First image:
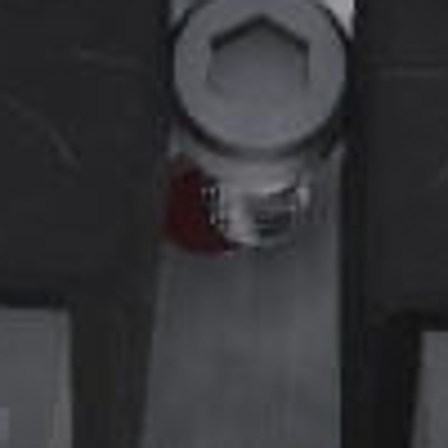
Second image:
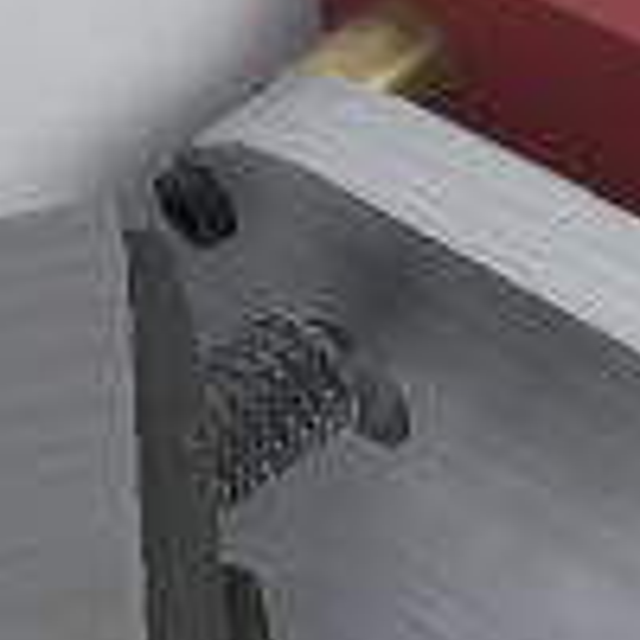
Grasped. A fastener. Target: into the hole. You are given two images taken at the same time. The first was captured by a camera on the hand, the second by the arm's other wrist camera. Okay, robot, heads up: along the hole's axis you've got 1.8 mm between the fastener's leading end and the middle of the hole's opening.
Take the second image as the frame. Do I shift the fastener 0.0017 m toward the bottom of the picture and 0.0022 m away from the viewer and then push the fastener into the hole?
Not yet. Tilt the fastener's rear end 3° toward the bottom of the picture and 3° toward the viewer, pivoting on its tip. Then make that move, and push it straight in.
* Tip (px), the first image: x=255, y=197
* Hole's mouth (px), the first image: x=207, y=199
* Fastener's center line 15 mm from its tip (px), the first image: x=257, y=113
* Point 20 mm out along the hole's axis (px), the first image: x=202, y=110
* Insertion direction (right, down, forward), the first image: [0.00, 0.32, 0.95]
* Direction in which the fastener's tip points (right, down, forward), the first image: [0.01, 0.39, 0.92]
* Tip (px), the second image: x=314, y=363
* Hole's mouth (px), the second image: x=353, y=384
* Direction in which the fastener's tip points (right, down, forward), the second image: [0.80, -0.54, 0.26]
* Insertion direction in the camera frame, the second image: [0.76, -0.57, 0.31]
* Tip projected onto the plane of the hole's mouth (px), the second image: x=346, y=338
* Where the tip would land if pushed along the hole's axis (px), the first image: x=255, y=204
